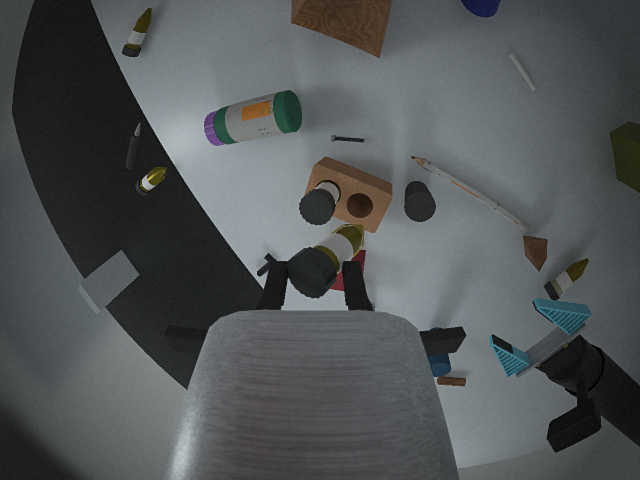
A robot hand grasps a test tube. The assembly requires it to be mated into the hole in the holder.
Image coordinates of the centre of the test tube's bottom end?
(361, 227)

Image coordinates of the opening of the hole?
(359, 205)

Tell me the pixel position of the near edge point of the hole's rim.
(363, 193)

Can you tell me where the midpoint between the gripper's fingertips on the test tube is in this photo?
(315, 266)

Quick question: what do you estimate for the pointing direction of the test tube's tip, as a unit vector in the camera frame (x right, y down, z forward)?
[0.55, -0.42, 0.73]

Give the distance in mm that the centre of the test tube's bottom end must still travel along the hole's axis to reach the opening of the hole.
39 mm

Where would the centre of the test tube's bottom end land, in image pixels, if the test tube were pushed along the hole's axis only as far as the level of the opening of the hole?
(367, 206)

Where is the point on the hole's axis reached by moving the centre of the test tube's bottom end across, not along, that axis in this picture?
(352, 226)

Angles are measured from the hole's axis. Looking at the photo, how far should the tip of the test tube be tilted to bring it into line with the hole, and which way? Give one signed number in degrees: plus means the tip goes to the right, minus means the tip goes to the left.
-17°

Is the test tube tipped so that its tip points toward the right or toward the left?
Its tip points toward the right.

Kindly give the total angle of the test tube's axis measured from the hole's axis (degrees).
18 degrees
